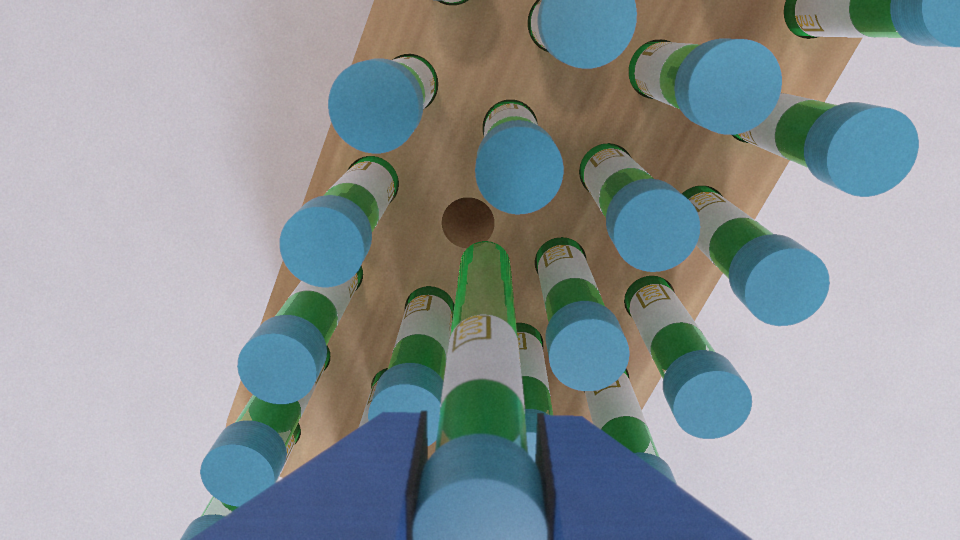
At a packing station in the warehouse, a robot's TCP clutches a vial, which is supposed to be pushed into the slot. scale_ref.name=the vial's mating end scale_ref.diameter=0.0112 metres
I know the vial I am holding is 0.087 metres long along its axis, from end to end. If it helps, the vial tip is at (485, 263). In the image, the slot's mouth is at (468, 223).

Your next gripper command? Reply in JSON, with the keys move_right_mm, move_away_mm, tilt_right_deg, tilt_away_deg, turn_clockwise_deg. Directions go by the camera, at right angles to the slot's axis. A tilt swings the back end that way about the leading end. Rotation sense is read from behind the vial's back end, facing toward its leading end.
{"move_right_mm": -4.5, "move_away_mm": -6.7, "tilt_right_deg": 0, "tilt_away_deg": 1, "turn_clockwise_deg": 0}
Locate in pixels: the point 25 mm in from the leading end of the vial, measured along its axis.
(484, 305)
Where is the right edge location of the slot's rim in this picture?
(494, 224)
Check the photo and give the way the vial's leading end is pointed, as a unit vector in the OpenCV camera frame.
[0.01, -0.32, 0.95]
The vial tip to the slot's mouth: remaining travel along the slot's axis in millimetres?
8.5 mm
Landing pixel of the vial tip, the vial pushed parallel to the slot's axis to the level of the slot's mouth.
(485, 252)
